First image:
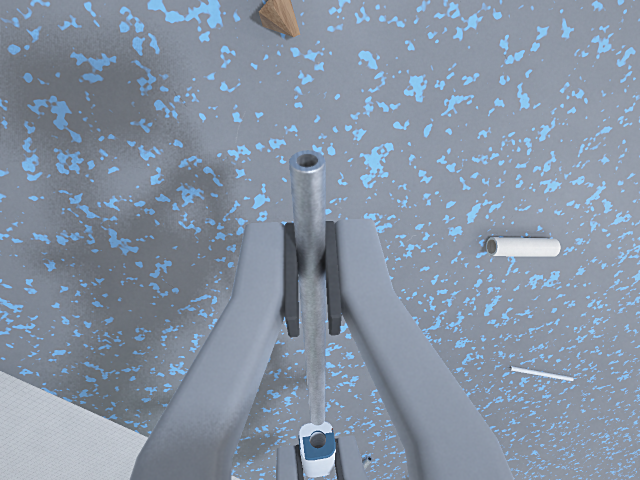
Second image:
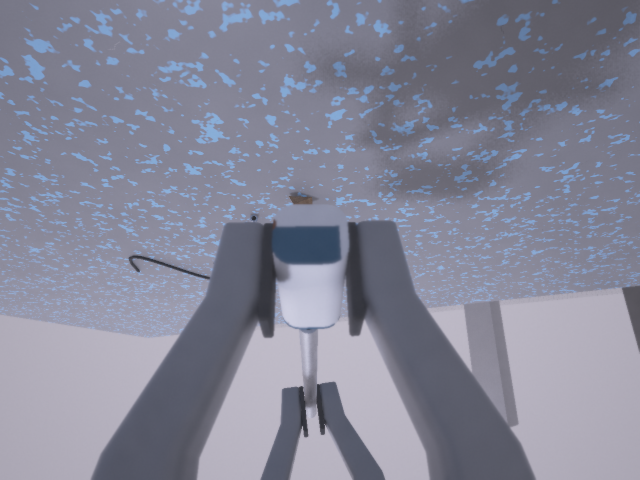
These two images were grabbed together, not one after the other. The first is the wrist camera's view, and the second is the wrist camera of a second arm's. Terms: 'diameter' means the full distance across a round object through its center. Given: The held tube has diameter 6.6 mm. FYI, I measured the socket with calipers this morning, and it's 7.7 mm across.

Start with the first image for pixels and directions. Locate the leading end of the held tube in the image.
(317, 417)

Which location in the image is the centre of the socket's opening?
(317, 439)

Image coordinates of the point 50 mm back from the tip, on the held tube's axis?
(315, 366)

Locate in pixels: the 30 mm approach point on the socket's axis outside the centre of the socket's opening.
(316, 417)

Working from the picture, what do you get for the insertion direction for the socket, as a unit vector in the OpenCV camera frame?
[0.01, 0.66, 0.75]

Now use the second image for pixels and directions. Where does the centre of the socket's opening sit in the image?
(309, 303)

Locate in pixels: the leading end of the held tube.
(308, 324)

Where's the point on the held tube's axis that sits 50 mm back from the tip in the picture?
(309, 369)

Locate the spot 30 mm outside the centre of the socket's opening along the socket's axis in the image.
(310, 341)

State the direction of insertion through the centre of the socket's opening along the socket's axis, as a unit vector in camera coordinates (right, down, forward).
[0.01, -0.56, -0.83]

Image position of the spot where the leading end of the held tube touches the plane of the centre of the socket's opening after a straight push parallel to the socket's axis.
(307, 295)

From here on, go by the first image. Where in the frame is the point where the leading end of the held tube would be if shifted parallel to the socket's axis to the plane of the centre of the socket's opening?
(318, 433)

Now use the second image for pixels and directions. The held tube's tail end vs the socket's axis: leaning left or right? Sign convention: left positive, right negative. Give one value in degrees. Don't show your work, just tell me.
0

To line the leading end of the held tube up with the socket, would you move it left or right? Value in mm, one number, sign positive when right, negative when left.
1

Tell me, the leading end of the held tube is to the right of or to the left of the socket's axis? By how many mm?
left, 1 mm

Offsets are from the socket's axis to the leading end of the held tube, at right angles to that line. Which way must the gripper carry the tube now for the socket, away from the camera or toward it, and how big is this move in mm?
Toward the camera, 3 mm.

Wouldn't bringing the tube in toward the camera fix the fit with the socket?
Yes
